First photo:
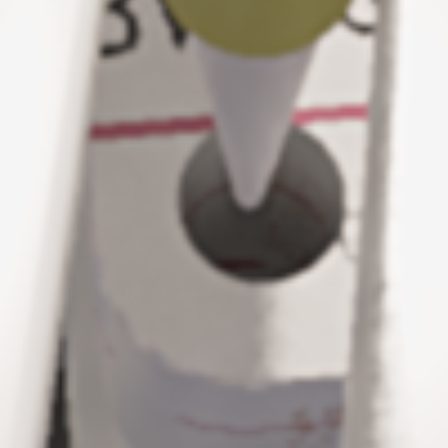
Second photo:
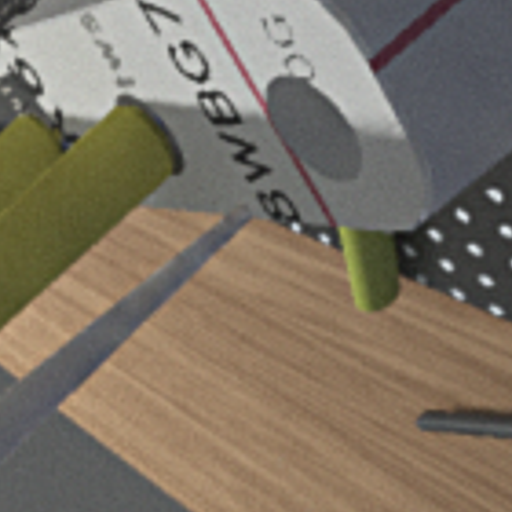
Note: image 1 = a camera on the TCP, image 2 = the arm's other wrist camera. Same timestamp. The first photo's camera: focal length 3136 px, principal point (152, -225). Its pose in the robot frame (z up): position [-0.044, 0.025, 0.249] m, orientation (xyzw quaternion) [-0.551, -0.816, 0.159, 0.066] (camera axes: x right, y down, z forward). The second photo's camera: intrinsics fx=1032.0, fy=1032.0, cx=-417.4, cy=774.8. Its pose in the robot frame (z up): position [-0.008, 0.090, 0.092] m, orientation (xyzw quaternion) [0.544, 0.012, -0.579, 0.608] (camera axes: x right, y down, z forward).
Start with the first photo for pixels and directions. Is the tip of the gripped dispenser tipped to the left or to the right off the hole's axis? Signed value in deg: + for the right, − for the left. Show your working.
Tip at (249, 194)
30 mm back along its center line: (255, 61)
If it were straight, that would be at (267, 70)
The difference has a component of 12.2 px to the left
At about 19.35 px/mm, that's 12.2 / 19.35 = 0.6 mm
Its back end leans asin(0.6 / 30) = 1° that way, so its tip points to the right
So: 1

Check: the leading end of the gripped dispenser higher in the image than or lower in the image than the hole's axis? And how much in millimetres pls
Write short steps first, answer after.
Tip at (249, 194), hole at (262, 199)
Gap along the axis ≈ 7.0 mm
Pushed straight in, it lands at (245, 218)
Its miss has a component of 18.8 px toward the bottom of the picture
Scale that way ≈ 15.72 px/mm
Offset = 18.8 / 15.72 = 1.2 mm
So: 1.2 mm lower

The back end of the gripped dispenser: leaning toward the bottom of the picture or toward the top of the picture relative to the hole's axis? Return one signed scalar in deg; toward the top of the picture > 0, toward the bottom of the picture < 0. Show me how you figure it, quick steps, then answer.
Tip at (249, 194)
30 mm back along its center line: (255, 61)
If it were straight, that would be at (267, 70)
The difference has a component of 9.3 px toward the top of the picture
At about 18.82 px/mm, that's 9.3 / 18.82 = 0.5 mm
Its back end leans asin(0.5 / 30) = 1° that way, so its tip points toward the bottom of the picture
So: 1

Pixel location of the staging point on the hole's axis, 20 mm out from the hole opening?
(275, 125)

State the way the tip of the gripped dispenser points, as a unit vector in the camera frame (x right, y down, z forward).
[0.02, 0.35, 0.94]

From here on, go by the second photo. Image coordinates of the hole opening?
(312, 129)

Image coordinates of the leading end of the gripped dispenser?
(246, 210)

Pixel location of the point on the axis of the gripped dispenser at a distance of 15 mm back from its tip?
(91, 347)

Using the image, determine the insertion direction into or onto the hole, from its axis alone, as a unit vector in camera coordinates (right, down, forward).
[0.70, -0.61, -0.39]

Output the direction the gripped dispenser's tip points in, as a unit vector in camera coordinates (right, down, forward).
[0.68, -0.61, -0.41]

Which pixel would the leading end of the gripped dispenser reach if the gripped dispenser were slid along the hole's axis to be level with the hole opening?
(327, 141)

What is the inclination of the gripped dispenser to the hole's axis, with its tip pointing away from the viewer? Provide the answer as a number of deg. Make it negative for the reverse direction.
-1
